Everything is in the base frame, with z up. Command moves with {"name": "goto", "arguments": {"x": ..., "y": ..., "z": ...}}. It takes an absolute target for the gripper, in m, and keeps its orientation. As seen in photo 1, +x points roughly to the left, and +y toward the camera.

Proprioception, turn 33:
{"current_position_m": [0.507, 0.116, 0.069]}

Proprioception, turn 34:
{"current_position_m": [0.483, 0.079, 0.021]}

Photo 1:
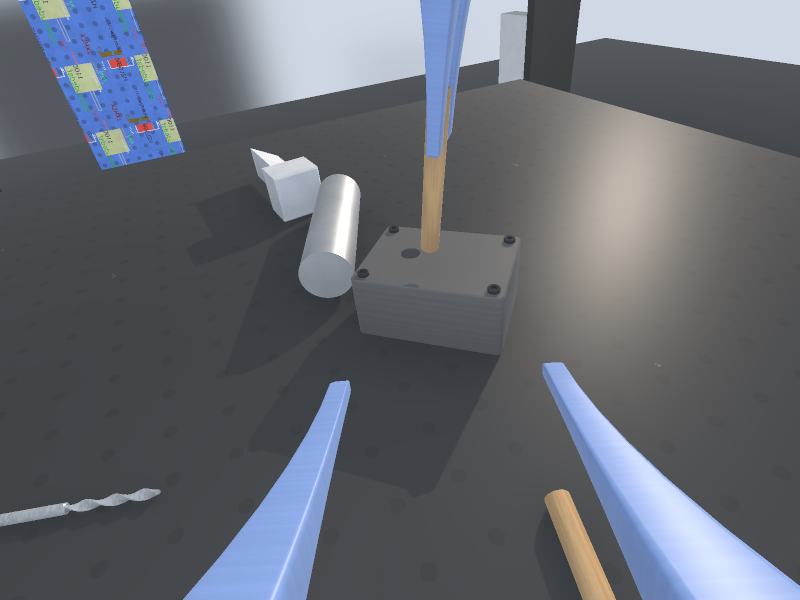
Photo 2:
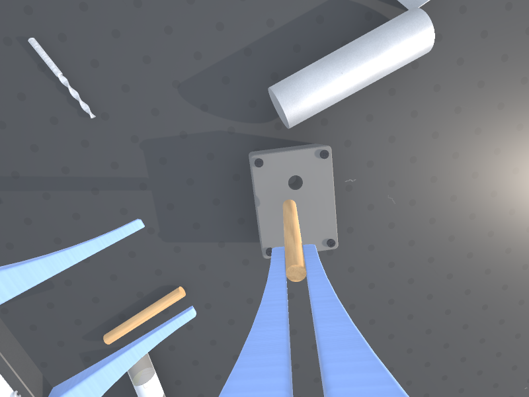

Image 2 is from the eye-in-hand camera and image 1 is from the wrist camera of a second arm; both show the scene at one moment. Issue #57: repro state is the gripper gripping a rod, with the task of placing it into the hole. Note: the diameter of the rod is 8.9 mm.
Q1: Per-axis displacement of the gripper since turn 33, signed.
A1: [-0.024, -0.037, -0.048]
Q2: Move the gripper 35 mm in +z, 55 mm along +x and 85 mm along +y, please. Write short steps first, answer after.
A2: Now at [0.483, 0.079, 0.021]
Move by [0.055, 0.085, 0.035]
x: 0.483 + 0.055 = 0.538
y: 0.079 + 0.085 = 0.164
z: 0.021 + 0.035 = 0.056
So: {"name": "goto", "arguments": {"x": 0.538, "y": 0.164, "z": 0.056}}
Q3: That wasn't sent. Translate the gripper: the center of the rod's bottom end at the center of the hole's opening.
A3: {"name": "goto", "arguments": {"x": 0.492, "y": 0.068, "z": 0.011}}
